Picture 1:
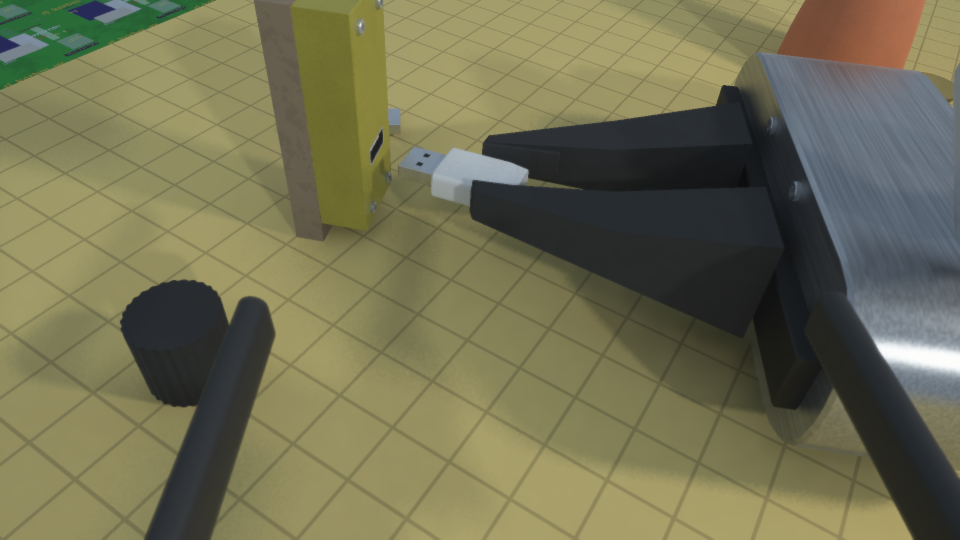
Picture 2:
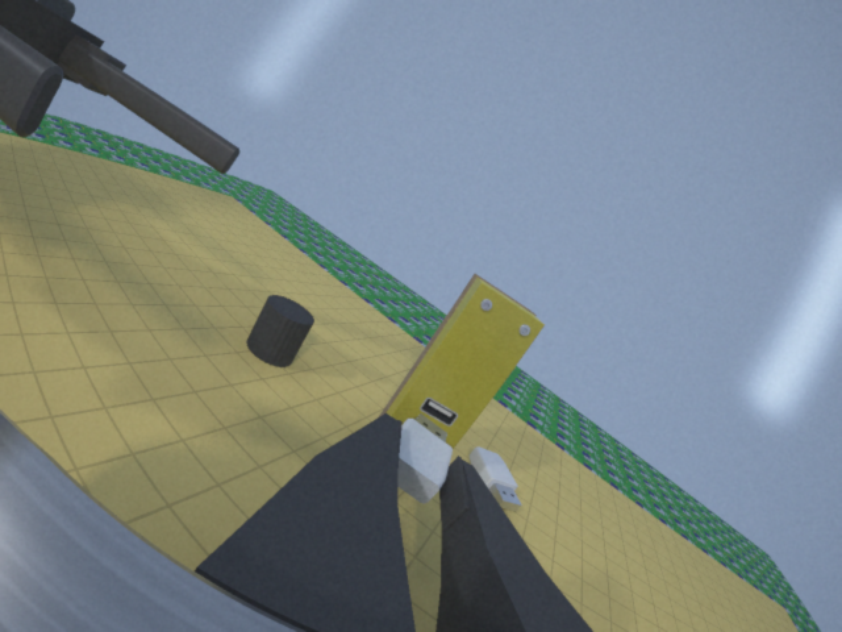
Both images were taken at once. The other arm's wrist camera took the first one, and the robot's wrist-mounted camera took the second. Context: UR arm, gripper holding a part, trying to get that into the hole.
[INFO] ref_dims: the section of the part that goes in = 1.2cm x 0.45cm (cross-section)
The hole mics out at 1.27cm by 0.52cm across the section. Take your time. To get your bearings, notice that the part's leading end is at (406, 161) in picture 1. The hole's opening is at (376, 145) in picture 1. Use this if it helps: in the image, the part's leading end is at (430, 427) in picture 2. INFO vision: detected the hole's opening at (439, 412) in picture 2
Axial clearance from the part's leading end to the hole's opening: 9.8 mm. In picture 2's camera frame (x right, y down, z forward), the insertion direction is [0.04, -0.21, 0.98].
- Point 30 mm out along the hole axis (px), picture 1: (471, 161)
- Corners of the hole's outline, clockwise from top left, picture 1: (382, 127), (383, 141), (370, 164), (369, 150)
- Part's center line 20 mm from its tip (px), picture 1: (466, 177)
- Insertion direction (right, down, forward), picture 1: [-0.98, -0.17, 0.09]
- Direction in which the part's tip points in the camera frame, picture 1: [-0.94, -0.28, 0.21]
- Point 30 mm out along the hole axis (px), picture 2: (439, 454)
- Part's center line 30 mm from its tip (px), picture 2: (413, 467)
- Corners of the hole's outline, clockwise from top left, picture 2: (428, 398), (457, 415), (449, 425), (420, 408)
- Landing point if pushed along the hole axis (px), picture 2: (430, 415)
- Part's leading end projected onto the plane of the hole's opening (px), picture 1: (375, 156)
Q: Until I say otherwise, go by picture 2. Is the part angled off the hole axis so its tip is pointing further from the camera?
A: Yes
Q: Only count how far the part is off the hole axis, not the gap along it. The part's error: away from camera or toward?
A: Away from the camera.
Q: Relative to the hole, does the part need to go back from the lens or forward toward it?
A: Forward toward the lens, 1.4 mm.
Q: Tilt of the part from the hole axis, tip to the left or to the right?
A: Right
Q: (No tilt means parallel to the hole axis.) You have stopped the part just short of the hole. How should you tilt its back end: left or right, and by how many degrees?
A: Right, 8°
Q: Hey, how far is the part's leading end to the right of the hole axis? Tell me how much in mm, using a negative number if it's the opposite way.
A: -3.0
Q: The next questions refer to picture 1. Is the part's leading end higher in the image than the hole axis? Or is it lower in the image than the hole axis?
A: Lower
